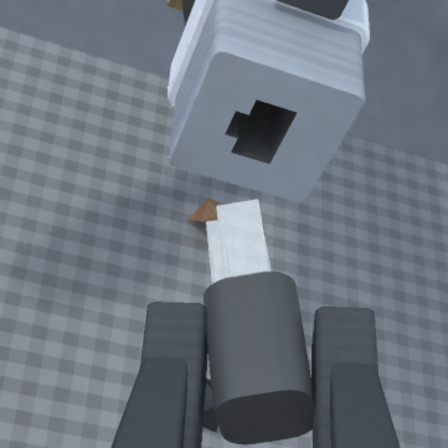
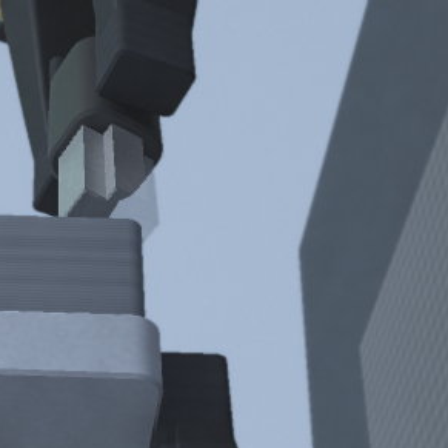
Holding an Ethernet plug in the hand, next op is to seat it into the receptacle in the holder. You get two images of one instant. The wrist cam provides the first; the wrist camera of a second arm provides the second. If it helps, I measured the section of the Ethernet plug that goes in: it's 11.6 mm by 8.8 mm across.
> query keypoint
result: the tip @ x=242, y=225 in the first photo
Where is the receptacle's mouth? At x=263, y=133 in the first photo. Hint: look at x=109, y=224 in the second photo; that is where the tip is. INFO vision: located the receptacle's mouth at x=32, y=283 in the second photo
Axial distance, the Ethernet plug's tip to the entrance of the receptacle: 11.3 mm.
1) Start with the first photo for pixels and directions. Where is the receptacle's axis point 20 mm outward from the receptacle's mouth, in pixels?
x=260, y=224
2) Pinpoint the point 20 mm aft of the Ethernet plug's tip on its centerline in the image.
x=255, y=327
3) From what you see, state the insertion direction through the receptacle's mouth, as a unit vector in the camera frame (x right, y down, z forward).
[0.02, -0.78, 0.62]
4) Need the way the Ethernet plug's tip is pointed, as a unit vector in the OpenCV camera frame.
[-0.11, -0.80, 0.59]
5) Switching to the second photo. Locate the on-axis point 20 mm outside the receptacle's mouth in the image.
x=35, y=173
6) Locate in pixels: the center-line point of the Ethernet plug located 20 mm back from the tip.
x=104, y=138
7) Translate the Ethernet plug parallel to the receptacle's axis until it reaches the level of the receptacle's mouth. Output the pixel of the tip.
x=110, y=288
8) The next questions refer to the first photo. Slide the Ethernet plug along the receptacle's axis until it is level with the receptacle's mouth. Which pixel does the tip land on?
x=244, y=175
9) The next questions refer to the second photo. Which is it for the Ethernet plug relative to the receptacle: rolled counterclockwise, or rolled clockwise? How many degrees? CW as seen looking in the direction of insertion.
Counterclockwise, 28°
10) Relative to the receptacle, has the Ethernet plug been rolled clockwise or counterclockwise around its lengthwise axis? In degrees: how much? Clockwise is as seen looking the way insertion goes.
Counterclockwise, 28°
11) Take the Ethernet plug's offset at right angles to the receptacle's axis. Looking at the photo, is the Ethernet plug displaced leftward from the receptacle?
No
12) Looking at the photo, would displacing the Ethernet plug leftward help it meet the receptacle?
Yes
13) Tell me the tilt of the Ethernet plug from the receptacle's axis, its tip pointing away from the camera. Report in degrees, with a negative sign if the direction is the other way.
-8
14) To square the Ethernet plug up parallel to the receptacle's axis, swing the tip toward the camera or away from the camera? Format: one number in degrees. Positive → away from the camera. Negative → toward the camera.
+8
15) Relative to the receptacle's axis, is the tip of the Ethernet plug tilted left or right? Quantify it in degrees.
Right, 1°
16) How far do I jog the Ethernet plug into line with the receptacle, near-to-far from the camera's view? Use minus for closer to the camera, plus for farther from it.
-1.0 mm
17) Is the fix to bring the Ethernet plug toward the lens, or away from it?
Toward the lens, 1.0 mm.
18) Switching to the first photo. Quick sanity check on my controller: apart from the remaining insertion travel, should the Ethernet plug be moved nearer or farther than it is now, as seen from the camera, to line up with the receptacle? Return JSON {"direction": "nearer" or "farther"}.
{"direction": "nearer"}
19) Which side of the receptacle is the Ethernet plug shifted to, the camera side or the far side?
The far side, 9.6 mm.
